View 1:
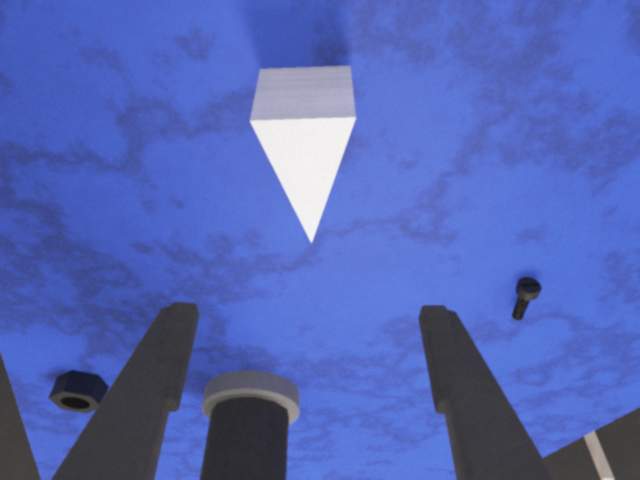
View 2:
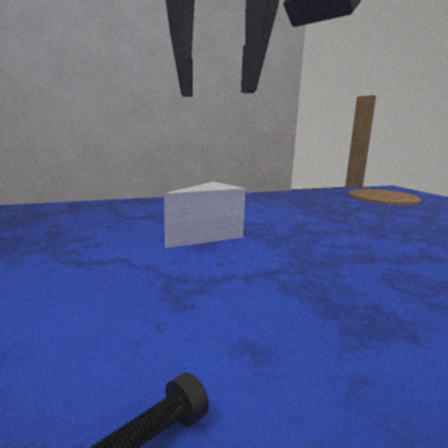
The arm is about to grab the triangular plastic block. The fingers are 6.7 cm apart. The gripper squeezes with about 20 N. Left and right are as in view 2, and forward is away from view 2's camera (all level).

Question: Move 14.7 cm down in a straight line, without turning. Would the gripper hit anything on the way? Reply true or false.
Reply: true
